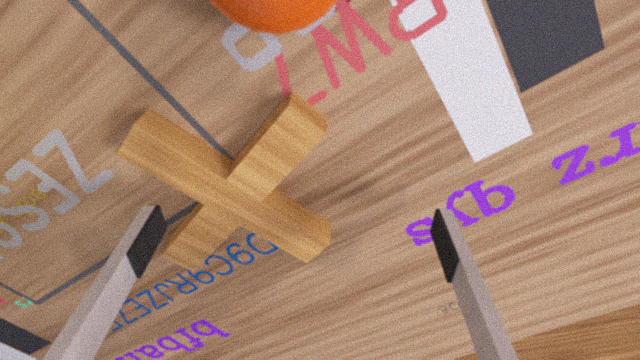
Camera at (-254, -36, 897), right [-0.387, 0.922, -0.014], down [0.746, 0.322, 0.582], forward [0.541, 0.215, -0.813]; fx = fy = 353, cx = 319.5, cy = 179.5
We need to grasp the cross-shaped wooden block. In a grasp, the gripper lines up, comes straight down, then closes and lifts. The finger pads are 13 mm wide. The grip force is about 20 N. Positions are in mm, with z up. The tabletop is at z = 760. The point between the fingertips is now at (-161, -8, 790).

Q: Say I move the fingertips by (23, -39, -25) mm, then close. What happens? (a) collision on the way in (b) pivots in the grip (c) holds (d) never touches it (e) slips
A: c

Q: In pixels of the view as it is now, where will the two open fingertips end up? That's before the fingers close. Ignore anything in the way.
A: (91, 190) and (320, 193)

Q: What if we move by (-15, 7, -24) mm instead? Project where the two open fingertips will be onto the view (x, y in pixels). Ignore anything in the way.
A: (206, 161) and (452, 164)

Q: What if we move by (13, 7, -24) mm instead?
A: (192, 205) and (417, 208)
